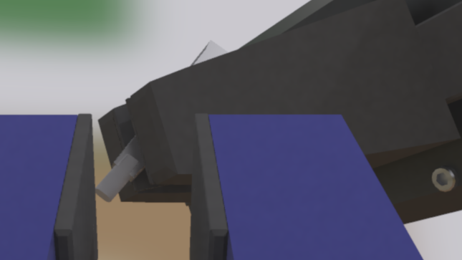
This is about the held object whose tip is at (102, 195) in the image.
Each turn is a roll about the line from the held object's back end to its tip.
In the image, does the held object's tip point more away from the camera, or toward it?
toward
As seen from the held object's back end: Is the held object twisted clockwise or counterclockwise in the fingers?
clockwise
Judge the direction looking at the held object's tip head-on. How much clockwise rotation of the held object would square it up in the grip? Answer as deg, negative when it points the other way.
19
